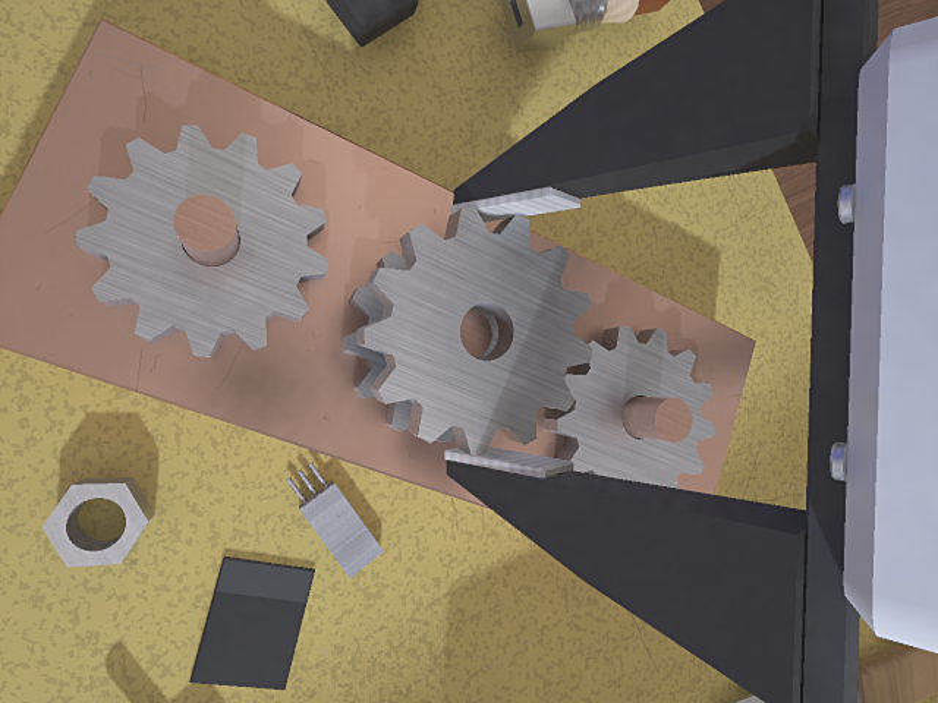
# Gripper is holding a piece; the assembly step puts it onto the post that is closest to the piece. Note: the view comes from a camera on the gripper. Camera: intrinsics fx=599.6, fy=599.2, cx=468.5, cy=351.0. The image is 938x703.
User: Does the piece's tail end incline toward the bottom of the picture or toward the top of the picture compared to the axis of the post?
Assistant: Down
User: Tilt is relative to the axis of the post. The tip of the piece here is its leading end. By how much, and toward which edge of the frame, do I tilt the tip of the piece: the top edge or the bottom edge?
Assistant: 4.3° toward the bottom edge
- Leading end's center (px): (473, 332)
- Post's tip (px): (468, 333)
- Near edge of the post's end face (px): (445, 339)
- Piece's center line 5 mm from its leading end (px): (481, 332)
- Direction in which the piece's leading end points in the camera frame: [-0.36, -0.02, 0.93]
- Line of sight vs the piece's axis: 21.3 degrees
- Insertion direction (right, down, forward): [-0.33, 0.05, 0.94]
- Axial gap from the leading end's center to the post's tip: 4 mm
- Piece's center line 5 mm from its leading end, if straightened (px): (480, 330)
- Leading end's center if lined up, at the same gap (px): (474, 332)
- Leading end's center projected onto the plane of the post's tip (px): (467, 333)
